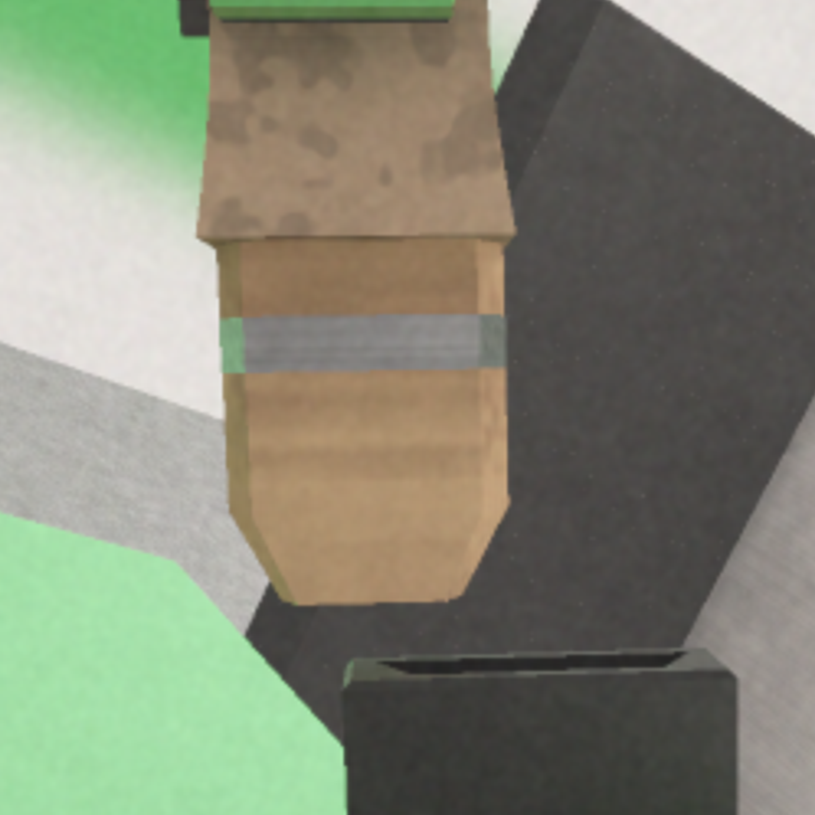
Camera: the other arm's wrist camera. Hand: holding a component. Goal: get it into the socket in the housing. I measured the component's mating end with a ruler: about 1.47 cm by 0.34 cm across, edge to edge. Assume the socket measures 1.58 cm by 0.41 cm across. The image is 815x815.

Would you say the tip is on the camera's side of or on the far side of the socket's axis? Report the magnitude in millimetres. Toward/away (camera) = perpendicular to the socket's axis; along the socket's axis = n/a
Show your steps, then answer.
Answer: Tip at (371, 600), socket at (536, 663)
Gap along the axis ≈ 2.4 mm
Pushed straight in, it lands at (373, 644)
Its miss has a component of 23.3 px away from the camera
Scale that way ≈ 3.33 px/mm
Offset = 23.3 / 3.33 = 7.0 mm
Final answer: 7.0 mm to the far side
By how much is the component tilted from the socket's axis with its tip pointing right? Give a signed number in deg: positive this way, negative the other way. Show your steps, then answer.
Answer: Tip at (371, 600)
20 mm back along its center line: (358, 207)
If it were straight, that would be at (358, 207)
The difference has a component of 0.0 px right
At about 19.92 px/mm, that's 0.0 / 19.92 = 0.0 mm
Its rear end leans asin(0.0 / 20) = 0° that way
Final answer: 0
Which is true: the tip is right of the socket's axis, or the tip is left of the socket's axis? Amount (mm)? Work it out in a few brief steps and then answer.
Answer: Tip at (371, 600), socket at (536, 663)
Gap along the axis ≈ 2.4 mm
Pushed straight in, it lands at (373, 644)
Its miss has a component of 162.1 px left
Scale that way ≈ 19.76 px/mm
Offset = 162.1 / 19.76 = 8.2 mm
Final answer: 8.2 mm left
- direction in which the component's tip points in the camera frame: [0.02, 0.99, 0.16]
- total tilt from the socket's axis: 0°
